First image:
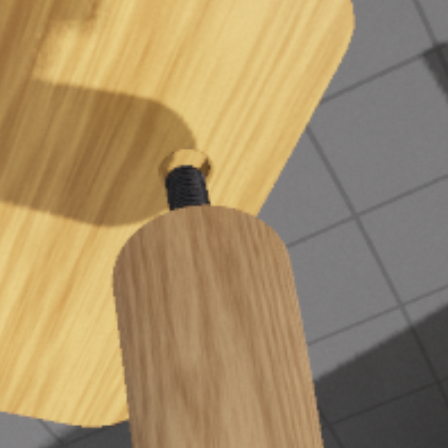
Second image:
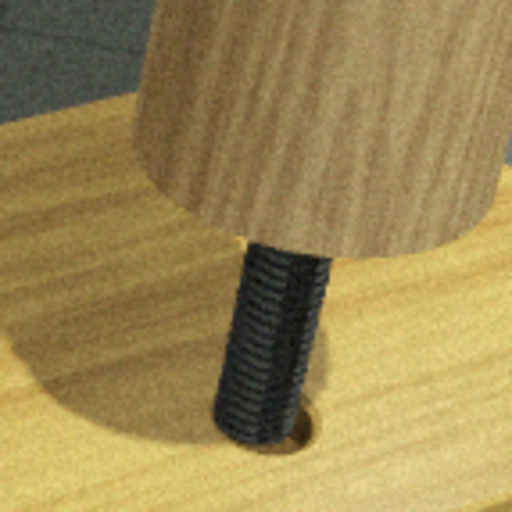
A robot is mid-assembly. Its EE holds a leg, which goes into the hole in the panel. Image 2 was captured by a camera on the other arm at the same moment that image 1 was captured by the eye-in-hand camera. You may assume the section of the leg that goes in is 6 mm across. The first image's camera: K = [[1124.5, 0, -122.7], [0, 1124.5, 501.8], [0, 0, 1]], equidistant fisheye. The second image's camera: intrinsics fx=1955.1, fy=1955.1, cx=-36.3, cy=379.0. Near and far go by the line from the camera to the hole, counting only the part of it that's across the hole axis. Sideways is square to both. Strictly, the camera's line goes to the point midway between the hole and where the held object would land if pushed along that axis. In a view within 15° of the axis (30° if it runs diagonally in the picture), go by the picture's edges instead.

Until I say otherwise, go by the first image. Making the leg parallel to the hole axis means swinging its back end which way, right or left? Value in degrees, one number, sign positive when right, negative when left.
1

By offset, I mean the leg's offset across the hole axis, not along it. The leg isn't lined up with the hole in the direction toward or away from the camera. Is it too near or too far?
Too far

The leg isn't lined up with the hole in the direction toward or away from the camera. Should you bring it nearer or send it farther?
Nearer

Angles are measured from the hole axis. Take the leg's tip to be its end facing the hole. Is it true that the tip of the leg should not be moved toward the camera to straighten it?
No

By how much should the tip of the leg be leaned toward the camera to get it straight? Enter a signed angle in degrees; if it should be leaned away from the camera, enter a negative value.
4°
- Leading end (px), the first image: [184, 180]
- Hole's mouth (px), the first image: [186, 171]
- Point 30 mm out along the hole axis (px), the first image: [217, 315]
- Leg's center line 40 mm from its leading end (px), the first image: [216, 371]
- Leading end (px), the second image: [252, 421]
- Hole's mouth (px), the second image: [265, 416]
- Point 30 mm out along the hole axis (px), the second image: [347, 65]
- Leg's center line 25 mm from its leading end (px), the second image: [319, 122]
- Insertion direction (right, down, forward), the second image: [-0.06, 0.74, 0.67]
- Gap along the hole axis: 0.3 mm
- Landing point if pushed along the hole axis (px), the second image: [251, 425]
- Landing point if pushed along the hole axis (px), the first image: [184, 179]
